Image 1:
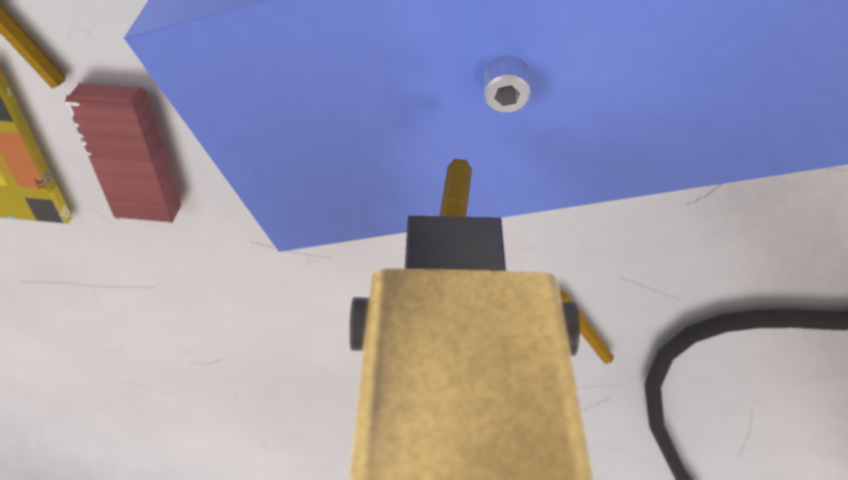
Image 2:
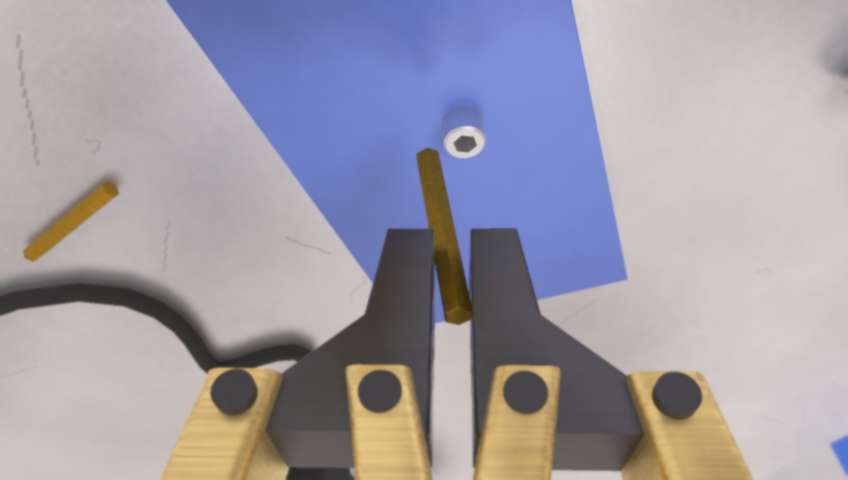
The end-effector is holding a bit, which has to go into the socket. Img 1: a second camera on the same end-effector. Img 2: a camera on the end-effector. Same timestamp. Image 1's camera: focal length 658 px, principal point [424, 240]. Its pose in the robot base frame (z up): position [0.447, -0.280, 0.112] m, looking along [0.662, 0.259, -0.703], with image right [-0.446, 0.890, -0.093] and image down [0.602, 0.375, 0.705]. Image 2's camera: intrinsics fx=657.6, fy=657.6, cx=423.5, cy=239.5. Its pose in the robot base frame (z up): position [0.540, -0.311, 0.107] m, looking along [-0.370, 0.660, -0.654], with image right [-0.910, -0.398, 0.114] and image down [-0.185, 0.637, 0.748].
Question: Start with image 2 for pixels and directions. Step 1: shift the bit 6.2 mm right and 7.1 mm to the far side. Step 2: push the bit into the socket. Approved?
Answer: No. Swing the bit's tail end 5° left and 3° to the far side, pivoting on its tip. Twist it 18° counterclockwise, as seen from its tail end. Then make that move, and guide it straight in.
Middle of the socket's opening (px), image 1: [507, 95]
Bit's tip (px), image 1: [459, 166]
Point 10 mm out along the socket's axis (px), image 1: [508, 137]
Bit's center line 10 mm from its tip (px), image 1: [453, 209]
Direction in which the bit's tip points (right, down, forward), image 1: [0.13, -0.70, 0.71]
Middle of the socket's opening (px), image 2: [465, 144]
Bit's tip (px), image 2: [427, 156]
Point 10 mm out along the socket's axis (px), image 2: [470, 186]
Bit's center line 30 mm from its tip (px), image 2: [458, 313]
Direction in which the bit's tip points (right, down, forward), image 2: [-0.12, -0.72, 0.68]
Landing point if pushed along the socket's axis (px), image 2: [424, 115]
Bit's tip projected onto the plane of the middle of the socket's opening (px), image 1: [461, 126]
